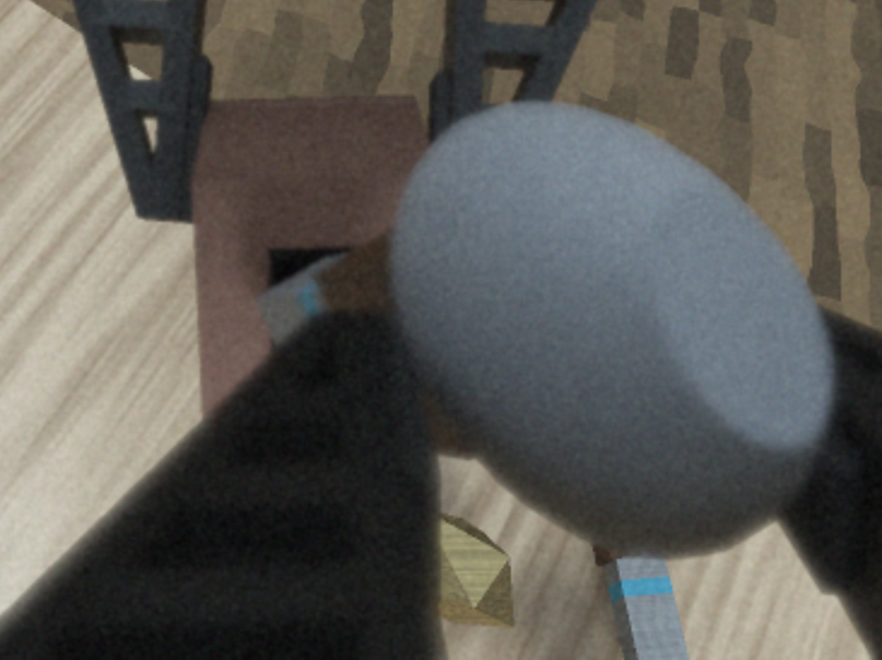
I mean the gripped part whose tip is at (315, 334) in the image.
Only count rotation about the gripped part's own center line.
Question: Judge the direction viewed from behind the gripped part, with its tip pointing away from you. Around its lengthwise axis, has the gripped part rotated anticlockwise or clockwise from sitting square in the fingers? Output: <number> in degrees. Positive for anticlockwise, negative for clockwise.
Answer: 27
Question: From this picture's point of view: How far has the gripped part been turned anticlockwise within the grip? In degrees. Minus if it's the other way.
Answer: 27
